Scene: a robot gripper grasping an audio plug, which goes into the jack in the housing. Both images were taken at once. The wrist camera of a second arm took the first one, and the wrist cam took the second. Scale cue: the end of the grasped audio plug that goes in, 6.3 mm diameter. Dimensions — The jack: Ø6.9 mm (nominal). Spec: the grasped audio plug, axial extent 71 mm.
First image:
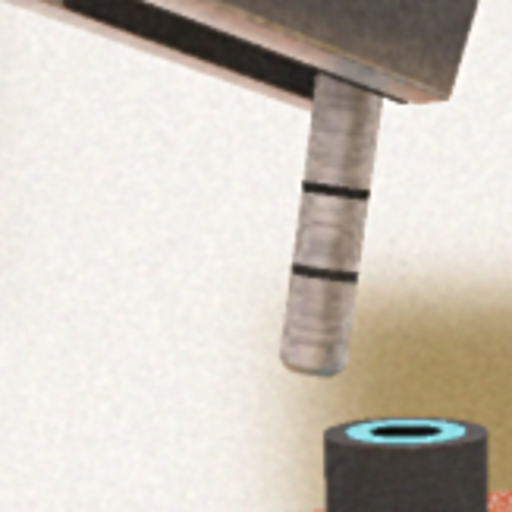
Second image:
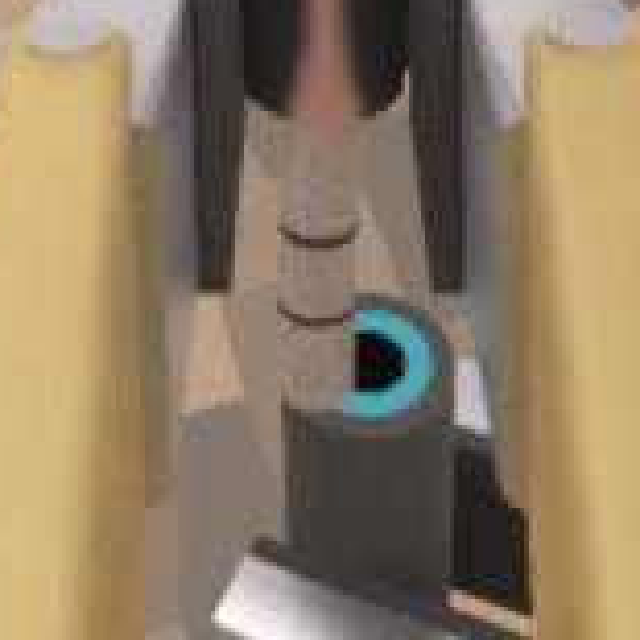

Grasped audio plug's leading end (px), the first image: (310, 372)
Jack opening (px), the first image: (405, 431)
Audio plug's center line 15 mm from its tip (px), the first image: (332, 212)
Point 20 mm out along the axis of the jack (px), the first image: (402, 215)
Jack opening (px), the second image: (367, 362)
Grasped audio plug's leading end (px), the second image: (313, 392)
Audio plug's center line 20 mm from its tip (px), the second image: (318, 186)
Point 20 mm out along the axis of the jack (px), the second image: (366, 193)
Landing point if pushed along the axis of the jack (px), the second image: (315, 436)
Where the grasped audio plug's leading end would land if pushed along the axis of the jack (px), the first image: (312, 430)

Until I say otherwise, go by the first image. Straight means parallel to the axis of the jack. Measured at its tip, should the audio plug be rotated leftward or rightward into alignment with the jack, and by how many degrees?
Rightward, 9°

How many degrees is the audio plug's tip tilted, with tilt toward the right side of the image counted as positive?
-9°

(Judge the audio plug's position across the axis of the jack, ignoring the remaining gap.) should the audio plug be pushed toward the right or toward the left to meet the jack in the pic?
toward the right

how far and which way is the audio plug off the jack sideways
8.8 mm left

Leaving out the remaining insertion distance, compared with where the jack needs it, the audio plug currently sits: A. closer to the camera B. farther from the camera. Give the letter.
B

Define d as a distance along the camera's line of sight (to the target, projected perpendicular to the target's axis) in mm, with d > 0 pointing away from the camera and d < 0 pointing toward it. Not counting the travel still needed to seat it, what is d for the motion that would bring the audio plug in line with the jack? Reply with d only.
-1.6
